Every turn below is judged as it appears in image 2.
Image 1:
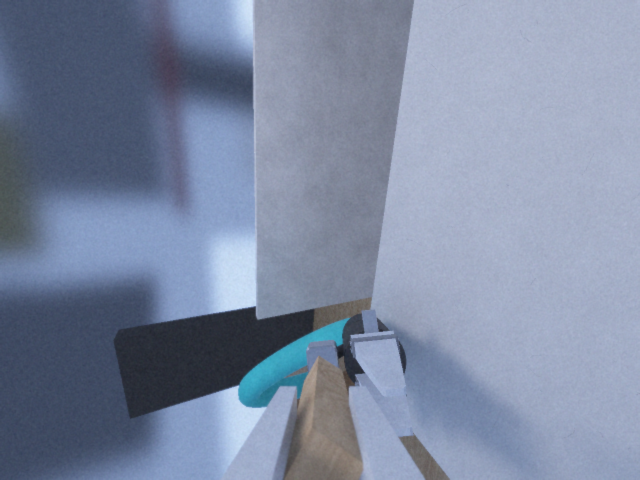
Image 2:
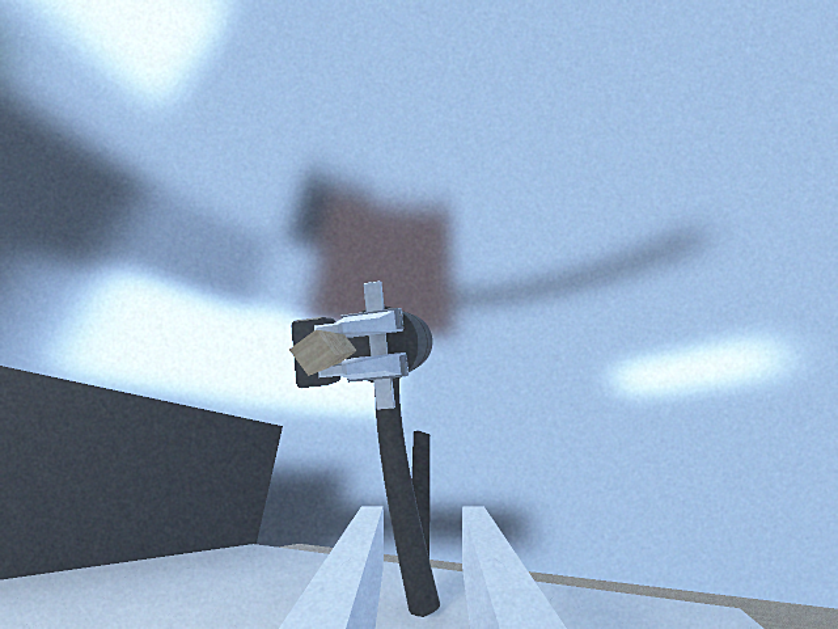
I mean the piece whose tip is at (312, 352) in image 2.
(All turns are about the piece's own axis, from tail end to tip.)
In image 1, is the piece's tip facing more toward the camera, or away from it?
Away
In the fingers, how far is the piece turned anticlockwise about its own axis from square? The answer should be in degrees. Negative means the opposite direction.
31
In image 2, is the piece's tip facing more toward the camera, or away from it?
Toward
